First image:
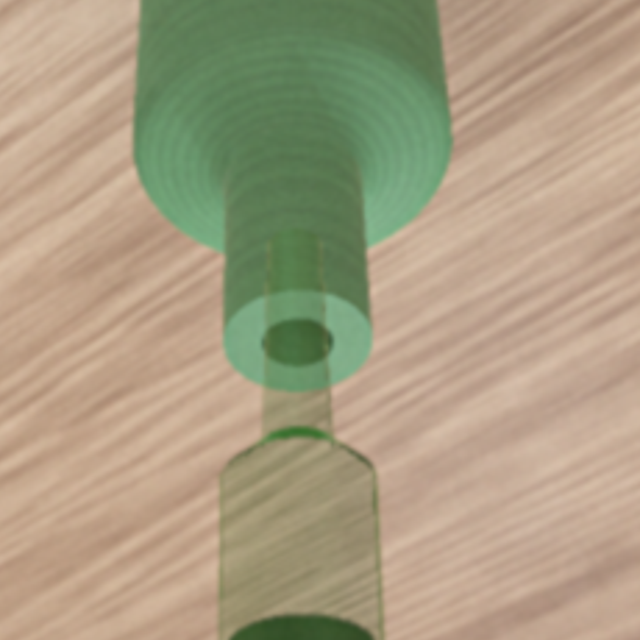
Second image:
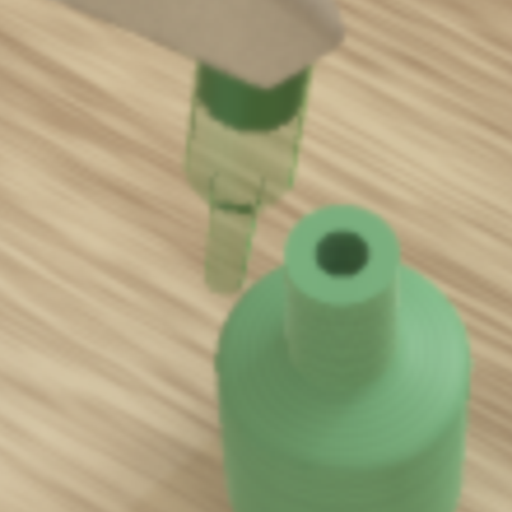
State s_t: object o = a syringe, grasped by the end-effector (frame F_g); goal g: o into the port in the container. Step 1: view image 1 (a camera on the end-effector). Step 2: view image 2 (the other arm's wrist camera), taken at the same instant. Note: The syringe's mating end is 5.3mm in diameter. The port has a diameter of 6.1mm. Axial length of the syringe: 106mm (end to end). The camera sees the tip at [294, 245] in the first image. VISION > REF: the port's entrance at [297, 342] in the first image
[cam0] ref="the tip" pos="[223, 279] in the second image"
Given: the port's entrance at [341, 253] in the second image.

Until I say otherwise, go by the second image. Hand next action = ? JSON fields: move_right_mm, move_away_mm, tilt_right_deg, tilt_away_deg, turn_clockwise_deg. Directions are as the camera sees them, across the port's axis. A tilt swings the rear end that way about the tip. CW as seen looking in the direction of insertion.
{"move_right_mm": 12.9, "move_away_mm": 3.6, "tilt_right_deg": -7, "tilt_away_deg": -1, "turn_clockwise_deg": 0}
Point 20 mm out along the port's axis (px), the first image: [303, 533]
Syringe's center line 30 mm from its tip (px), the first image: [300, 584]
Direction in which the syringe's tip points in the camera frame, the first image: [0.00, -0.83, 0.56]
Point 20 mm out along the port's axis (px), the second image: [340, 153]
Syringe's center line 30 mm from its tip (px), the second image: [246, 118]
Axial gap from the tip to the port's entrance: 0.18 cm
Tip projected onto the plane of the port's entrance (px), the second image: [224, 288]
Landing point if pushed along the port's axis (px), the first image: [293, 228]
